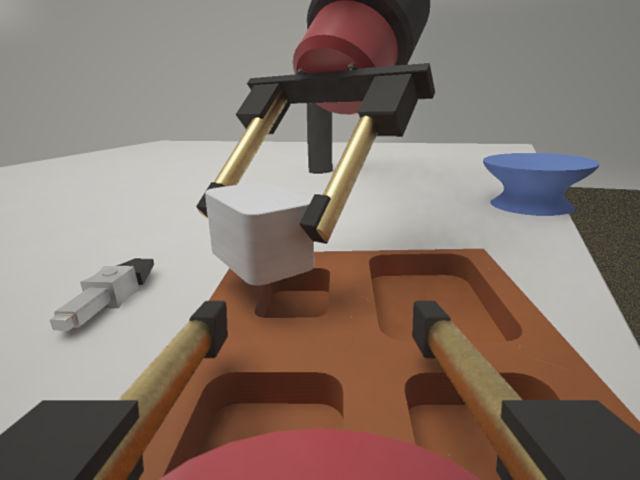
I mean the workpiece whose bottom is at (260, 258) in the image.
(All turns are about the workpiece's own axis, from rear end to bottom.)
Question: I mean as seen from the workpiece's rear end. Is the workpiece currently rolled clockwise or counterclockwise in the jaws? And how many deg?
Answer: 21° clockwise

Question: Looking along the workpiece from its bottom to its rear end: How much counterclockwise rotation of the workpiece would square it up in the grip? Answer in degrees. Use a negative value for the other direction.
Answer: -21

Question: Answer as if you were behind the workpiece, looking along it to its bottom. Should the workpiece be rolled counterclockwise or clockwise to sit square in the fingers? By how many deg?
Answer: 21° counterclockwise

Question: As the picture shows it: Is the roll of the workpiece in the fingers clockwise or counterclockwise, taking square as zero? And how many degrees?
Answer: 21° clockwise
